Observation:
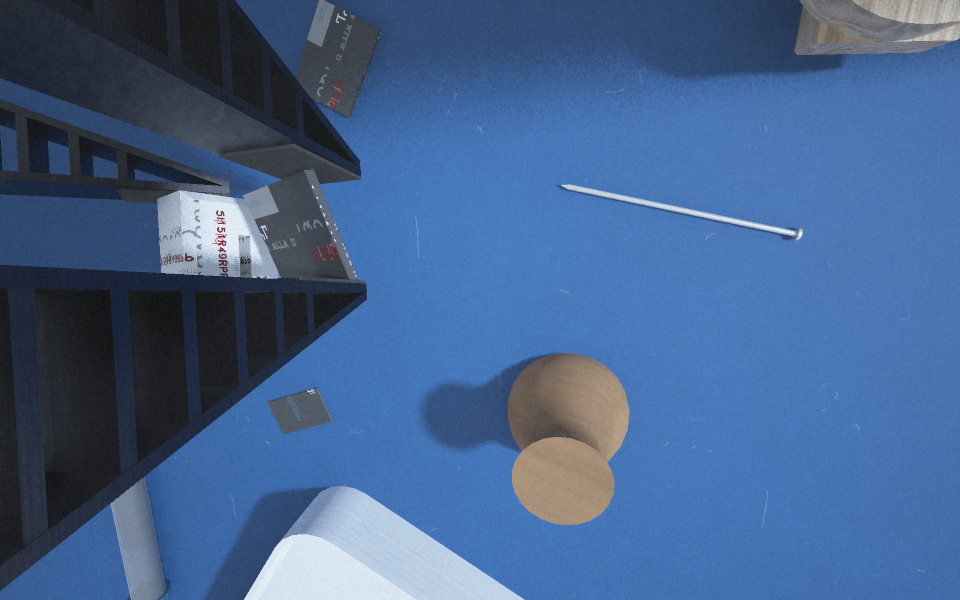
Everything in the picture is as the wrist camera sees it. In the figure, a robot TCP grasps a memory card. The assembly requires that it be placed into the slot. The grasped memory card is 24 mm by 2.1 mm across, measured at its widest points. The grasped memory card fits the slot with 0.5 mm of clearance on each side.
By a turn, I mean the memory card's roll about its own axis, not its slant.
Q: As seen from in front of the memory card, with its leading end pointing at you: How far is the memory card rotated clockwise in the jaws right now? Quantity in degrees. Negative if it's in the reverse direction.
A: 23

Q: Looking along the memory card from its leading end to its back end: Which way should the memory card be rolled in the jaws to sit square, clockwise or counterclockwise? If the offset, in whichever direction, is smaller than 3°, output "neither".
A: Counterclockwise
